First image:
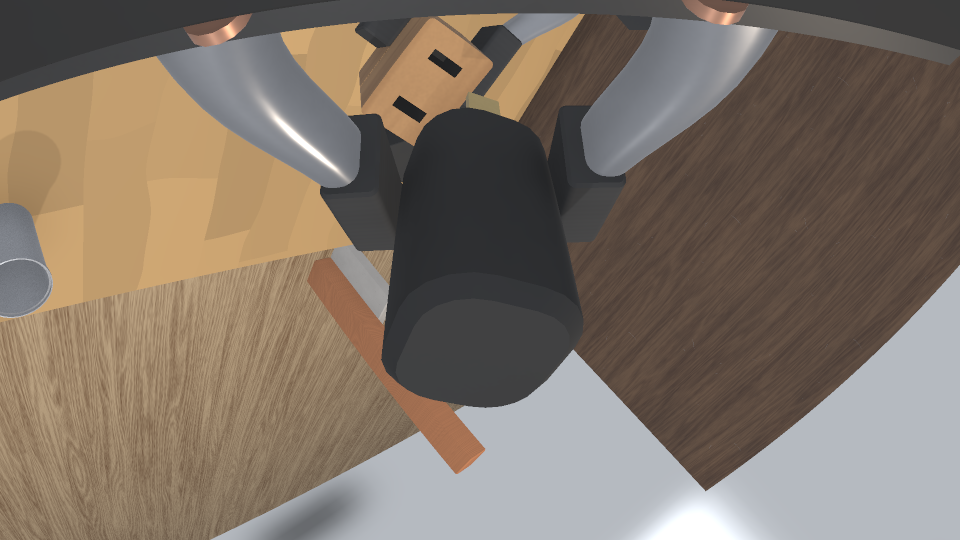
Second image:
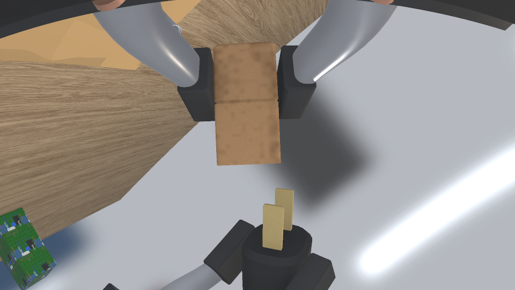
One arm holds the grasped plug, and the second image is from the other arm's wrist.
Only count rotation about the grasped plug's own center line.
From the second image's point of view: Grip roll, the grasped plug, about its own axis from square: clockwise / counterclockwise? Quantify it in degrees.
counterclockwise, 22.9 deg
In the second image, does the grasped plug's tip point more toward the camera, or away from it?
toward
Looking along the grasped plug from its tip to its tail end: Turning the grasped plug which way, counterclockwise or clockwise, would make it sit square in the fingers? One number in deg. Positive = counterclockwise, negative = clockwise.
-22.9
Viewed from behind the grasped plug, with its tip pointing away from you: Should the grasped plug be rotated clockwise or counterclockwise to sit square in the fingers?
counterclockwise
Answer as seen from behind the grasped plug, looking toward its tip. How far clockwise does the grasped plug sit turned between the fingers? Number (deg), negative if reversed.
+22.9
